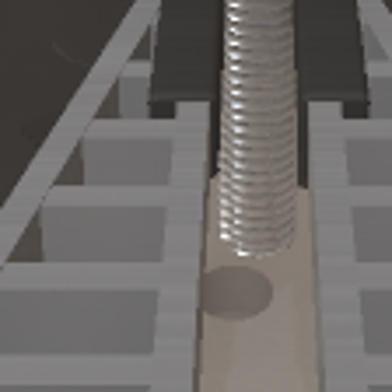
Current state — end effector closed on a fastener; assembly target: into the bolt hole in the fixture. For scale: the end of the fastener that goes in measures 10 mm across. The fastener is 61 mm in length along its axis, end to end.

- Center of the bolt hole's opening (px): [233, 292]
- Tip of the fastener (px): [257, 234]
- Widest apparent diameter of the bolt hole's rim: 79 px
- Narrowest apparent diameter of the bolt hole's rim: 55 px
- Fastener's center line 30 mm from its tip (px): [258, 29]
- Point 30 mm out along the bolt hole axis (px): [232, 95]
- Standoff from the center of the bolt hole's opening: 9 mm
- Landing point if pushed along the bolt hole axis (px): [257, 292]
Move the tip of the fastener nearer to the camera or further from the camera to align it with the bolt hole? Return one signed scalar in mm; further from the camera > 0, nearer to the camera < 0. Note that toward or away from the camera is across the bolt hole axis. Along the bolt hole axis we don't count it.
0
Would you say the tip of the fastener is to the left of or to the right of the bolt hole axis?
Right
